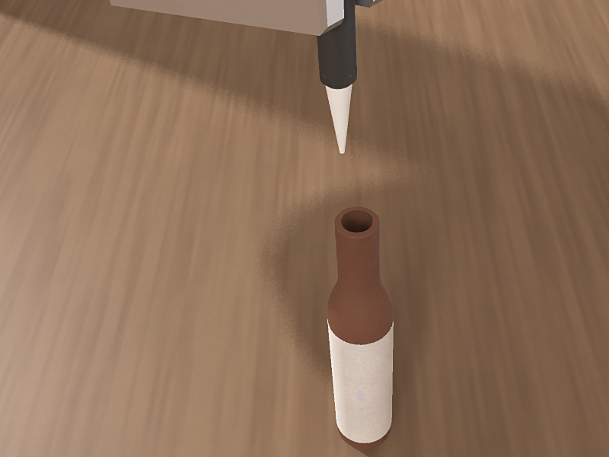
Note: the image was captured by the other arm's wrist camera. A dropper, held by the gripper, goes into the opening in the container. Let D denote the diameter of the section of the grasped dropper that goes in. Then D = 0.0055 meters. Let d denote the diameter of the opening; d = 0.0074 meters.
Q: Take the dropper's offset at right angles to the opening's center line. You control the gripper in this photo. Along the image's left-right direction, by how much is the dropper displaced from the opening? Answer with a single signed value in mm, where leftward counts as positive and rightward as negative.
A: +2.6 mm
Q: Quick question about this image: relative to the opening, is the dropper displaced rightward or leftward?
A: It's displaced leftward.
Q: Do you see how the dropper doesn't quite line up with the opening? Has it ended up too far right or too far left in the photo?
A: It's ended up too far left.
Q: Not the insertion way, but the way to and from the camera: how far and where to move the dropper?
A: 1.2 mm closer to the camera
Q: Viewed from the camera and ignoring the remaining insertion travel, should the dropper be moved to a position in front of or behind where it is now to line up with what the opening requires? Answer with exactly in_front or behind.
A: in_front
